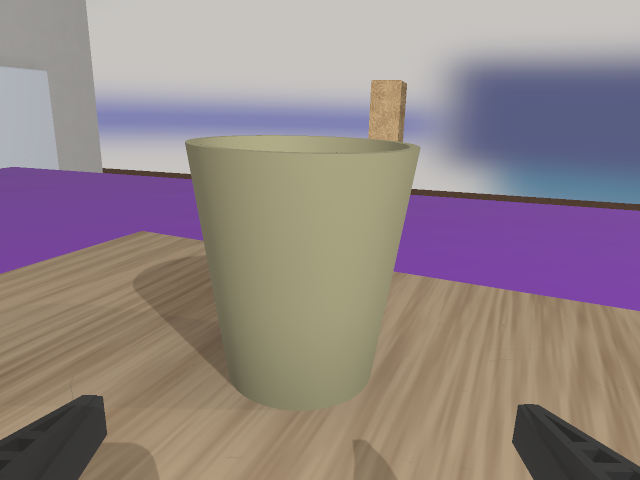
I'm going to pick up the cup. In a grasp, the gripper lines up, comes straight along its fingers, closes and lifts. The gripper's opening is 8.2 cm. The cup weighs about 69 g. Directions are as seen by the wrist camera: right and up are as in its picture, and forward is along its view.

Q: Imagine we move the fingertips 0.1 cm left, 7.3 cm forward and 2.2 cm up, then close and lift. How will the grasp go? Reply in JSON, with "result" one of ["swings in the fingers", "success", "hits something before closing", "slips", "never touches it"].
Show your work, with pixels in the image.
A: Open fingertips: (196, 276) and (427, 282)
Their height above the table: 4.4 cm
Way in: clear.
The fingers overlap it by 2.1 cm from their tips.
Width at the pads: 6.2 cm
Once gripped, the pads press on it about 20° from head-on.
Weight: about 69 g
Center of mass: (301, 269)
The pads can hold that.
Answer: {"result": "success"}
